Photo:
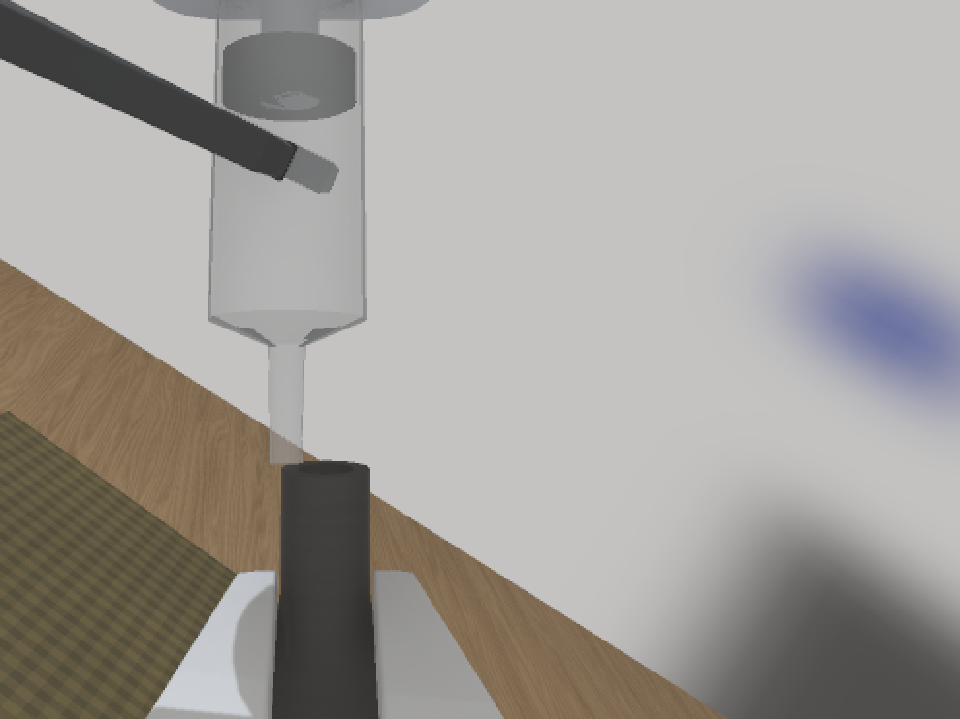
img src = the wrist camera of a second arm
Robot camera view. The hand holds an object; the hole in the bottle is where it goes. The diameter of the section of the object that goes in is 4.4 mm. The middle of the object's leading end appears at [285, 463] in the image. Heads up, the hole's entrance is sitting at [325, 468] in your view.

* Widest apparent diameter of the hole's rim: 58 px
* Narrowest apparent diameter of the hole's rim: 11 px
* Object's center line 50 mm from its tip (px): [289, 54]
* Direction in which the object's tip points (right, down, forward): [0.01, 0.96, -0.29]
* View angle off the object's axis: 90°
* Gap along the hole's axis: 1.9 mm
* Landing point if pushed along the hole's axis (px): [285, 480]

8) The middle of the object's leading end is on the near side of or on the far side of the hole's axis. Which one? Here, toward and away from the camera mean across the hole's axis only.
Near side

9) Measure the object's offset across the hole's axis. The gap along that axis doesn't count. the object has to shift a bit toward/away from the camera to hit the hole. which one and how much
away, 7.2 mm

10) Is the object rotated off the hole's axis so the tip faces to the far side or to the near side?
Near side

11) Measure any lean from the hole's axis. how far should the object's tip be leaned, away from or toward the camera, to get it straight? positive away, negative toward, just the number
+10°
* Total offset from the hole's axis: 8.6 mm
